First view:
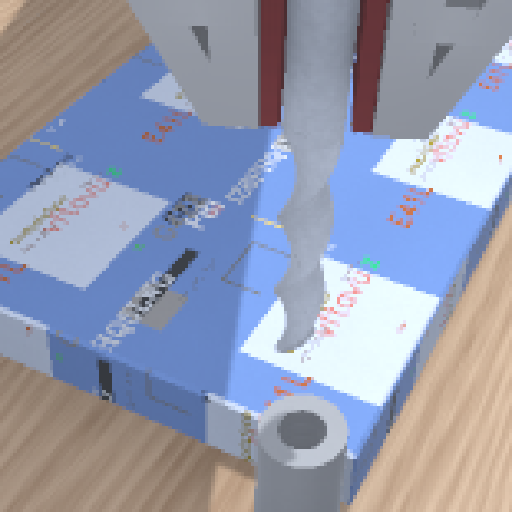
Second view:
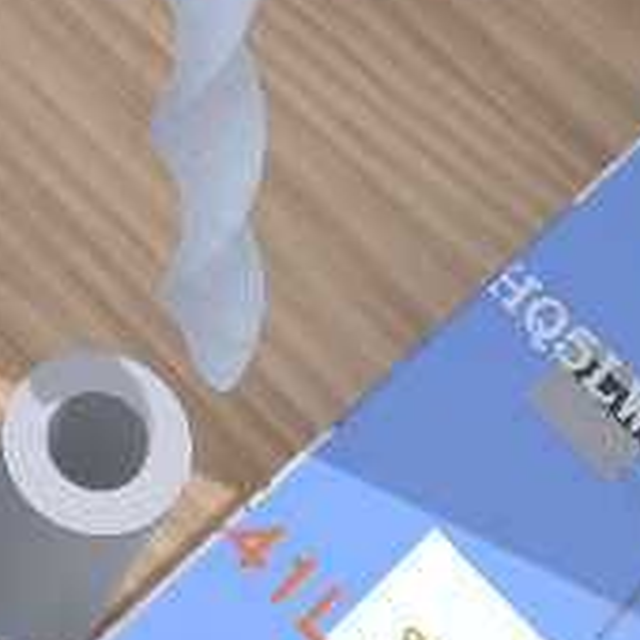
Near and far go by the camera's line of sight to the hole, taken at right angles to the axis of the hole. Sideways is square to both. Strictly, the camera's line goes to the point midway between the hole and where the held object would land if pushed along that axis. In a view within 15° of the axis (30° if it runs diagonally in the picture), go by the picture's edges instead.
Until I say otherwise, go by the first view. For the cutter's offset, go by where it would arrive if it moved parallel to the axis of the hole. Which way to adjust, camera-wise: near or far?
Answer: Near.

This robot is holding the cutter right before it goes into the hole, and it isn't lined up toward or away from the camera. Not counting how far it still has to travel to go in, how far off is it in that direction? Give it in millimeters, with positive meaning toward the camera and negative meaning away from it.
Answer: -3 mm

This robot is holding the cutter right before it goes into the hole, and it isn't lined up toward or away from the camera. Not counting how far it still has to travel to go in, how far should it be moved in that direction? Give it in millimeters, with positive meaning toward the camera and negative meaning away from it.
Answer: +3 mm

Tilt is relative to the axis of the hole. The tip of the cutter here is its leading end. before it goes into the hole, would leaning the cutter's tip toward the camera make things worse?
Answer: no

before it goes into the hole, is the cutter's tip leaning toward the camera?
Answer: no

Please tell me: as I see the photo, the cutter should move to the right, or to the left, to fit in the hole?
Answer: To the right

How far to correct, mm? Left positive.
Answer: -2 mm
